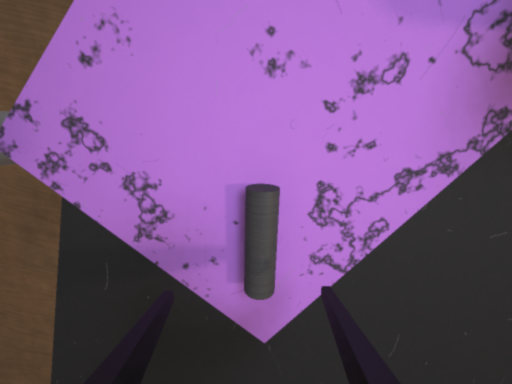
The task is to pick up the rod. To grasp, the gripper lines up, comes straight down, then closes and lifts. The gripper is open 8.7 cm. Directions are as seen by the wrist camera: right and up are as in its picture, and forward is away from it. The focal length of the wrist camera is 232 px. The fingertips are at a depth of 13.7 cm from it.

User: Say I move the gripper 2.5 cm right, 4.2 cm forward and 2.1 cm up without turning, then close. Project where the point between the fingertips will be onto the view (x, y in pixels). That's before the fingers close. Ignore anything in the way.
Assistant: [281, 241]

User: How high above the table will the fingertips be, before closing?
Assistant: 1.1 cm

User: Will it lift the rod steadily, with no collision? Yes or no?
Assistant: Yes

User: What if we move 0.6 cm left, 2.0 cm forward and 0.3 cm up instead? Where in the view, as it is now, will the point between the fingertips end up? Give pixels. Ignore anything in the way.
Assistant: [238, 275]

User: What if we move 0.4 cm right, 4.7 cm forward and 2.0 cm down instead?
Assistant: [254, 292]

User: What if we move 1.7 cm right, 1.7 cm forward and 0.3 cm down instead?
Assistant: [273, 285]

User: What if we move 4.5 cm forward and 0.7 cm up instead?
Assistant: [249, 258]
